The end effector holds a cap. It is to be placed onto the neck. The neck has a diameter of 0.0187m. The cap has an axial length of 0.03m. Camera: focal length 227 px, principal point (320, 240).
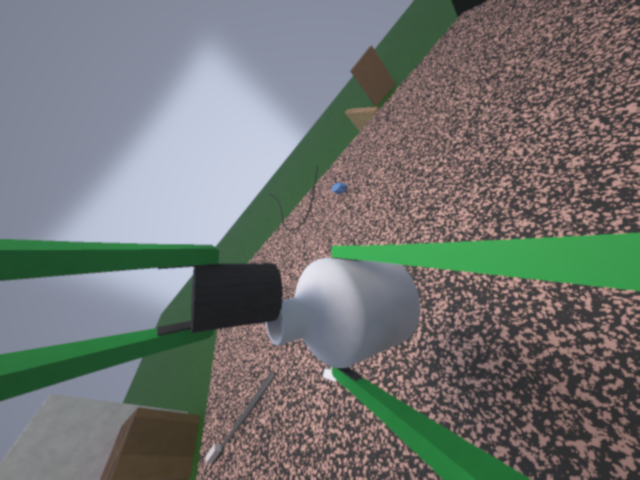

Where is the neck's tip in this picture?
(273, 323)

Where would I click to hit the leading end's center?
(272, 291)

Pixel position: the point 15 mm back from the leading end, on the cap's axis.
(235, 294)

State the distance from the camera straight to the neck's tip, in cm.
11.0 cm

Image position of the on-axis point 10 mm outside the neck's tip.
(251, 328)

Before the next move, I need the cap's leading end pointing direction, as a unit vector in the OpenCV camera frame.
[0.86, 0.04, 0.51]

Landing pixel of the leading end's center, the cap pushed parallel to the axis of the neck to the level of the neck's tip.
(276, 290)

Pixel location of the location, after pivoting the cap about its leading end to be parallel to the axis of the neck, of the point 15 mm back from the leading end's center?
(236, 296)

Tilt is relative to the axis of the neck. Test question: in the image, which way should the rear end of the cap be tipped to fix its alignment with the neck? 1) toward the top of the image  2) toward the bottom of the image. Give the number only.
2

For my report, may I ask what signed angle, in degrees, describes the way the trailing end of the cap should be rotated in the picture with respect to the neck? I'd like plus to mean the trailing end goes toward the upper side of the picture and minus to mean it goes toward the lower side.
-4.1°

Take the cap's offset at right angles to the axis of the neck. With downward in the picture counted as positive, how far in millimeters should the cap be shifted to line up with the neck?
+13.3 mm

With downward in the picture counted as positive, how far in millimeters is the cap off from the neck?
-13.3 mm

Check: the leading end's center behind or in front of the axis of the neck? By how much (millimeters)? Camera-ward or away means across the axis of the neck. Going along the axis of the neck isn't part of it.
In front, 7.9 mm

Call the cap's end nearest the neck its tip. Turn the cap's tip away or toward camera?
away

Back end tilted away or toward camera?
away
